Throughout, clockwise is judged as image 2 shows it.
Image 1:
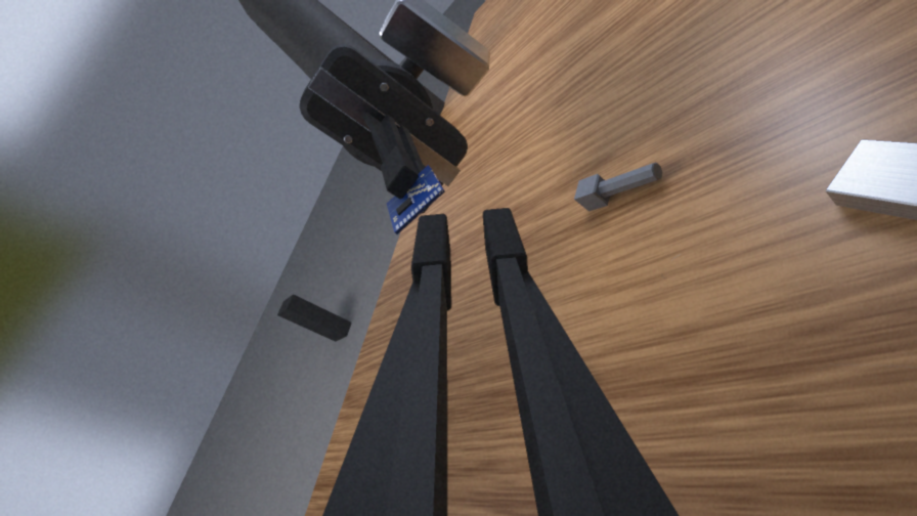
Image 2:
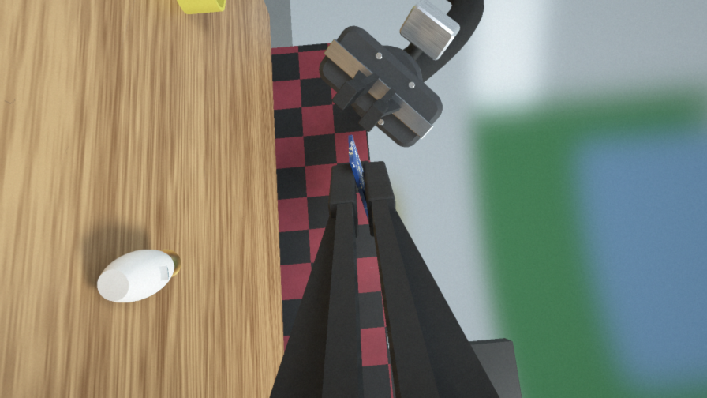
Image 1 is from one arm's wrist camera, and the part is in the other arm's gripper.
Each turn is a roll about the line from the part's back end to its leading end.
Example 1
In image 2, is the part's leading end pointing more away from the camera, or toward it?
Away
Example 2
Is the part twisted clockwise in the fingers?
No
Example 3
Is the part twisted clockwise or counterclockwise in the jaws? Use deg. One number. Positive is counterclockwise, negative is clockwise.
+11
